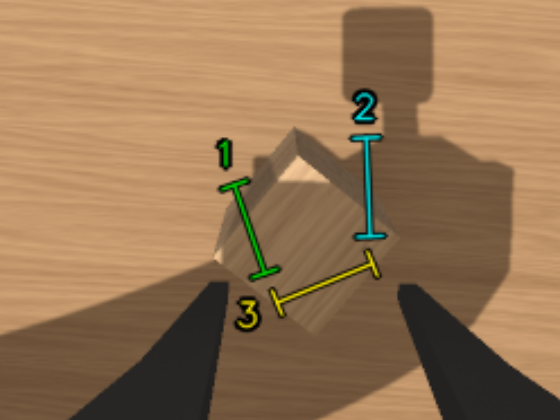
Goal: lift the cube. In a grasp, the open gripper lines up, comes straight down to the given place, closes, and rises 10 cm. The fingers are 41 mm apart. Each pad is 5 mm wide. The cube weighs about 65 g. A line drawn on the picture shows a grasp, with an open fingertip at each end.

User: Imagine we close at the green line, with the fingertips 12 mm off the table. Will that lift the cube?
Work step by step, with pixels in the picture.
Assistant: Open fingertips: [234, 185] and [264, 273]
Way in: clear.
The fingers overlap it by 36 mm from their tips.
They meet a corner or a slope.
That's too steep for friction to hold.
Answer: No
